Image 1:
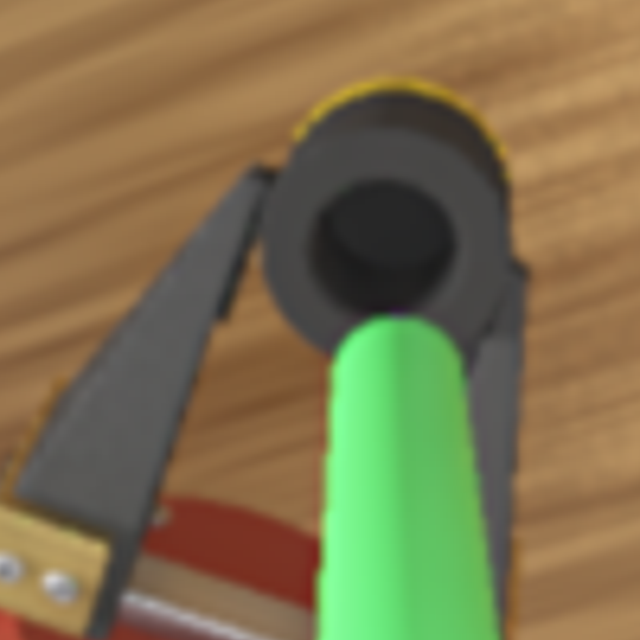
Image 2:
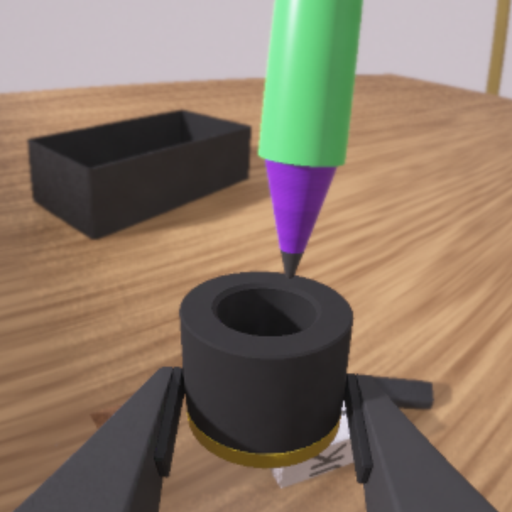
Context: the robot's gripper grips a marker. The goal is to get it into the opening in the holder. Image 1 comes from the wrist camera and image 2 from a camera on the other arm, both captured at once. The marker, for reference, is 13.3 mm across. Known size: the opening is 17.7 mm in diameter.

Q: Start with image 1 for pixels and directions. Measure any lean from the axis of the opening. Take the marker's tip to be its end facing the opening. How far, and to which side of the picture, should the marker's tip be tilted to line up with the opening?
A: 3° to the right
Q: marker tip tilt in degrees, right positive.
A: -3
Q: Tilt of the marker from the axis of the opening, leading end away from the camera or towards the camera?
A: Away
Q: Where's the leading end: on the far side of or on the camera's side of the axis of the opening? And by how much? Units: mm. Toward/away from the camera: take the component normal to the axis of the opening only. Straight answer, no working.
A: Far side, 5.0 mm
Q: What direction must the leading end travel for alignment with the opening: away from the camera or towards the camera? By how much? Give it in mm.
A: Towards, 5.0 mm
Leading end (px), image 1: [397, 319]
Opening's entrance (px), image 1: [385, 252]
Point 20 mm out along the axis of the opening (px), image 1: [374, 310]
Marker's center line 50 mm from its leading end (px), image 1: [403, 499]
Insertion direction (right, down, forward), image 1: [-0.09, -0.28, 0.95]
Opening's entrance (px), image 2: [266, 307]
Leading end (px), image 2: [289, 276]
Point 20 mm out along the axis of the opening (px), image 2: [270, 199]
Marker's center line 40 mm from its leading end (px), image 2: [316, 24]
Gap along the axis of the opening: 8.3 mm
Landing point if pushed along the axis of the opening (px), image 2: [287, 320]
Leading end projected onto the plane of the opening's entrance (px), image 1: [400, 295]
